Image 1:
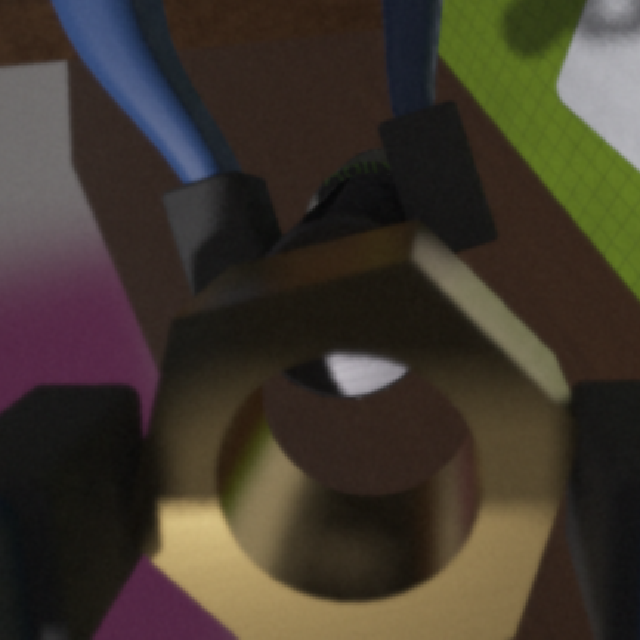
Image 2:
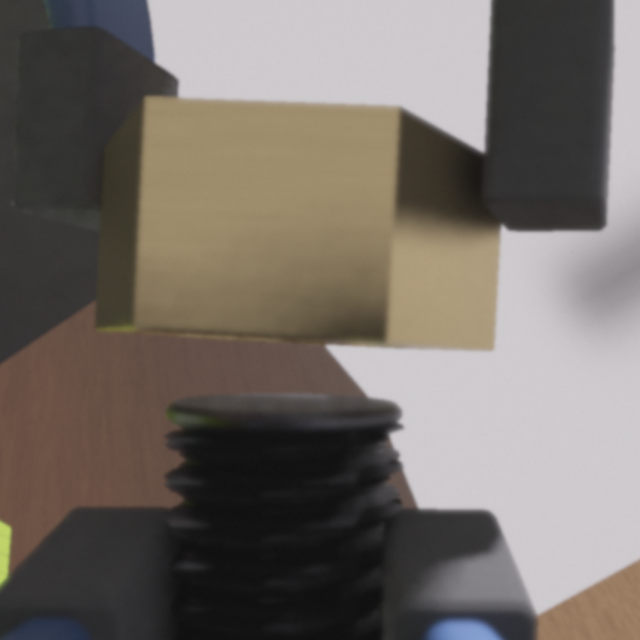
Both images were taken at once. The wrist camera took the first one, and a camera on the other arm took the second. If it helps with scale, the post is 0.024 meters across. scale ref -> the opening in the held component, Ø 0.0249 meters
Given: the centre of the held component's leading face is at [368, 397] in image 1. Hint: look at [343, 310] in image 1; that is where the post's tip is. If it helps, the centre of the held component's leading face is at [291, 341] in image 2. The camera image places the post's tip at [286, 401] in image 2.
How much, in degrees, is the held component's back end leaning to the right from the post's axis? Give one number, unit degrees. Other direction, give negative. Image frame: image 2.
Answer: +2.3

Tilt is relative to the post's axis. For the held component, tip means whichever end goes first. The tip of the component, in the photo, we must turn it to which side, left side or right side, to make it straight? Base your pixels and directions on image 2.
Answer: right

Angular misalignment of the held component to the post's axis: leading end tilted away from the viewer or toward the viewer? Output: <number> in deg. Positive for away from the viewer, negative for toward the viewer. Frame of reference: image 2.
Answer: -1.3

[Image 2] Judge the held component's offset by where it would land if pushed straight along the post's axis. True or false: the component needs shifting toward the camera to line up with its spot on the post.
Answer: True

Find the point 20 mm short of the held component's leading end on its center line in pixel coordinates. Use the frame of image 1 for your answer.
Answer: [349, 481]

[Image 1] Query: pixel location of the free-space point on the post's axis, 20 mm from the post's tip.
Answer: [325, 360]

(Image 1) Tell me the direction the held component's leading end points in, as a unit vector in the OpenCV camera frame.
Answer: [0.02, -0.19, 0.98]

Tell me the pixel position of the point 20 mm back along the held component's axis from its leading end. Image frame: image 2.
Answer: [301, 159]

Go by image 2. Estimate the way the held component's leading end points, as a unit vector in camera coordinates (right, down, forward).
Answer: [-0.05, 1.00, 0.01]

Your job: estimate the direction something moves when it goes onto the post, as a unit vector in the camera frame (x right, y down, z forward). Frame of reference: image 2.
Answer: [-0.02, 1.00, 0.04]

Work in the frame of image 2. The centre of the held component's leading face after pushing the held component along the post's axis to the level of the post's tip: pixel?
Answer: [291, 394]

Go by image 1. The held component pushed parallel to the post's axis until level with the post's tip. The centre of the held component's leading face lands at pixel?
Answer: [371, 381]

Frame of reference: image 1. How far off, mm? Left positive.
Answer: -5.5 mm

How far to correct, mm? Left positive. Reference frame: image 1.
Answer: 5.5 mm
